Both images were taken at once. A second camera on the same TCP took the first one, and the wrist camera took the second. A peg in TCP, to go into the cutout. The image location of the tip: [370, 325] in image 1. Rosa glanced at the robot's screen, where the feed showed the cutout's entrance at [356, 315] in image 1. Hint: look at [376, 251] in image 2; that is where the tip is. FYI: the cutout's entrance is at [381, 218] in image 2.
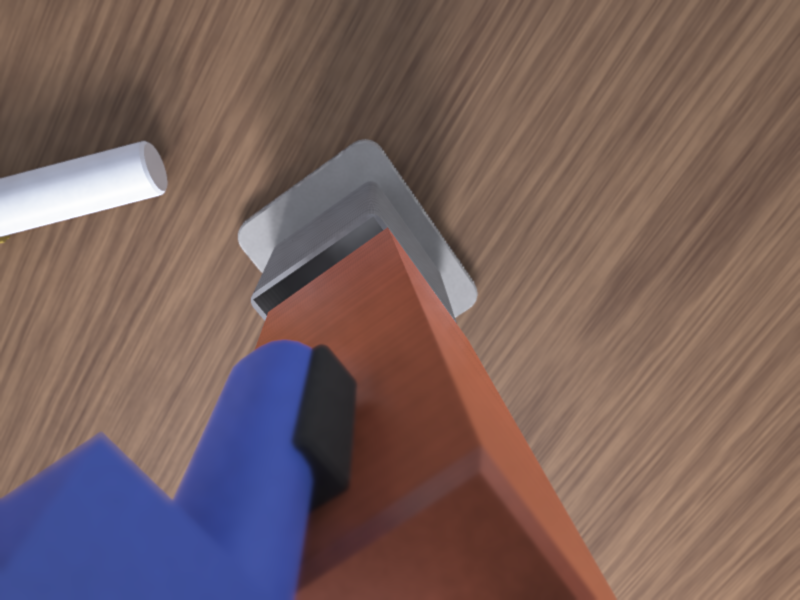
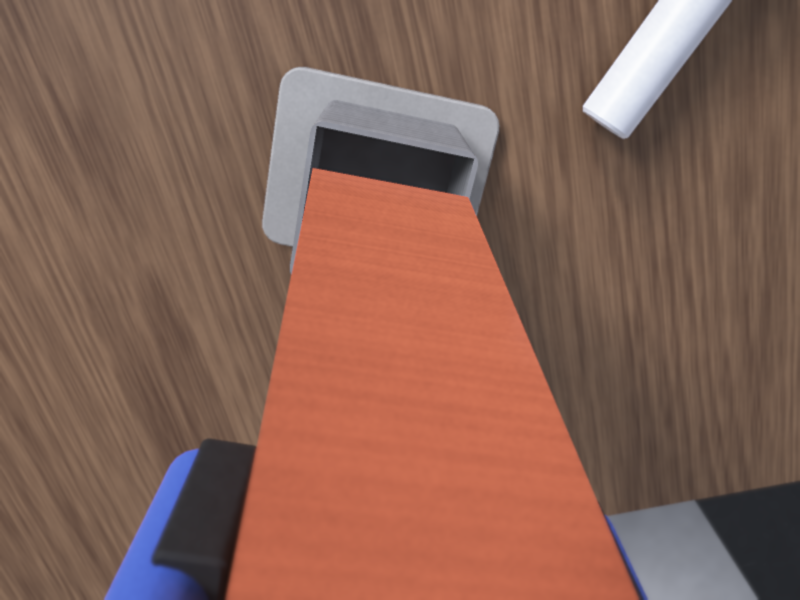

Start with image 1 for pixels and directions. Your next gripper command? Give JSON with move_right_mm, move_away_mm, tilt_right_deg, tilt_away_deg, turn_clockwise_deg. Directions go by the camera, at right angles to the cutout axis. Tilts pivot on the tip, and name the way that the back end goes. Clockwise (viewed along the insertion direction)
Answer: {"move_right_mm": -3.7, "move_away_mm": 2.6, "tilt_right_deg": -2, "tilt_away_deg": 5, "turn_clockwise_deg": 0}
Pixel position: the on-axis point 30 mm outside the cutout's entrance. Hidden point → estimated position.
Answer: [354, 366]
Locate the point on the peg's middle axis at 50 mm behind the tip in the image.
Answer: [383, 413]
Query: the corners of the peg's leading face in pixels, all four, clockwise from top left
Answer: [275, 311], [386, 233], [461, 338], [355, 410]
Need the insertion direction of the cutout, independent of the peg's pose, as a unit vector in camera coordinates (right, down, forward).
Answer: [-0.05, -0.36, 0.93]
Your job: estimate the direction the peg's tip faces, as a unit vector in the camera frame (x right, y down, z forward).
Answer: [-0.09, -0.27, 0.96]
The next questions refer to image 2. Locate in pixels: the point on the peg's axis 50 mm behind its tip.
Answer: [383, 375]
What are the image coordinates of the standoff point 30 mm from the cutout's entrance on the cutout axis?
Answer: [380, 259]
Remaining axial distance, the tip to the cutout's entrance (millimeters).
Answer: 12.6 mm
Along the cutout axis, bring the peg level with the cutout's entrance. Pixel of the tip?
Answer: [377, 235]
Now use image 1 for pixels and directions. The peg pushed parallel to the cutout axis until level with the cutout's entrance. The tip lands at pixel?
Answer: [370, 306]
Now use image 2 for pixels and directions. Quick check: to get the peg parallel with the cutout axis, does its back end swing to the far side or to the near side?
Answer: Near side
